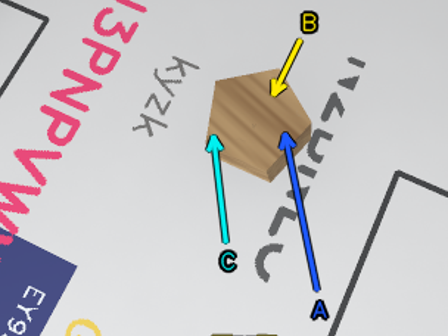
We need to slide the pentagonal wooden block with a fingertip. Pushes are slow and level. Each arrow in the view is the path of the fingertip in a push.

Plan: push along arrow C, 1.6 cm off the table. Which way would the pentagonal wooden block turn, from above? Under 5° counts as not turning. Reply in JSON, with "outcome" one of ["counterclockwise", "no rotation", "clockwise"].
{"outcome": "clockwise"}

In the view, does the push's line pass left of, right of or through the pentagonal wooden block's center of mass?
Left of it

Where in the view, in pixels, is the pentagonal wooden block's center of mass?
(258, 125)

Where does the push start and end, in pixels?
From (225, 241) to (213, 137)
